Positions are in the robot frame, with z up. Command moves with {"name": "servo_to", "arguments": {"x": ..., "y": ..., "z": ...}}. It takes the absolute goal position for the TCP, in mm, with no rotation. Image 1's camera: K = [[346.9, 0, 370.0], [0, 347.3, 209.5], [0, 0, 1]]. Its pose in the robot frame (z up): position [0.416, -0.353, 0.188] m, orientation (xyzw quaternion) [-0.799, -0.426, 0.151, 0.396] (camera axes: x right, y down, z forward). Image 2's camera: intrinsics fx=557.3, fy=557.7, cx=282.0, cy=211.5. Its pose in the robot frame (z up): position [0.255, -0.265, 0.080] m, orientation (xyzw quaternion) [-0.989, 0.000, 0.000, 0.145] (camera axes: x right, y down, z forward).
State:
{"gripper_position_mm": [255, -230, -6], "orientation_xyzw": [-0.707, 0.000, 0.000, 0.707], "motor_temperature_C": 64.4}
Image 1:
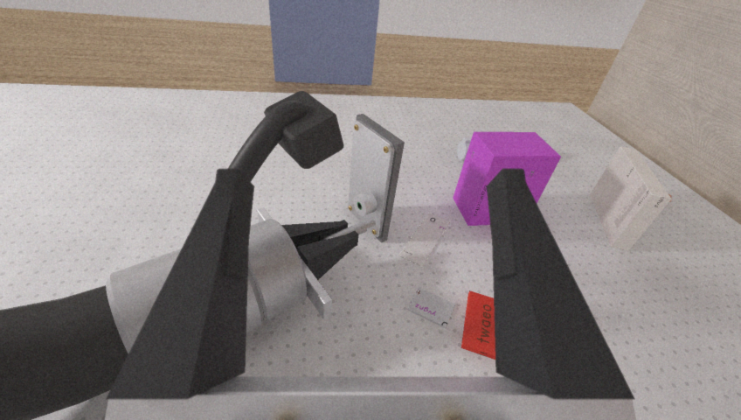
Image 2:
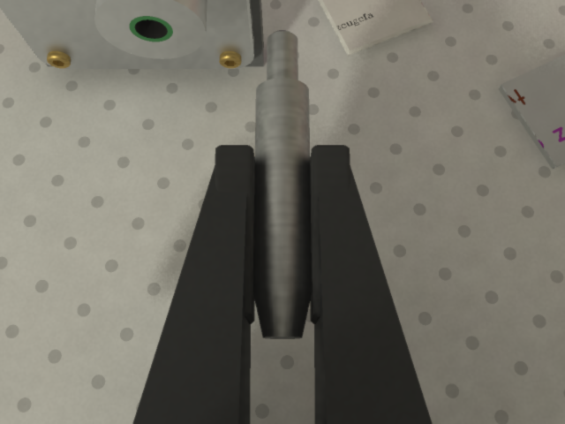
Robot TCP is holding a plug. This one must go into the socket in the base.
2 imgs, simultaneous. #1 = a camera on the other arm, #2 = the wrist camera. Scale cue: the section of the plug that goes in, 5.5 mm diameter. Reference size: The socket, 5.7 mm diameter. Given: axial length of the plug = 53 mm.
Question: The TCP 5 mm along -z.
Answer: {"name": "servo_to", "arguments": {"x": 255, "y": -230, "z": -11}}
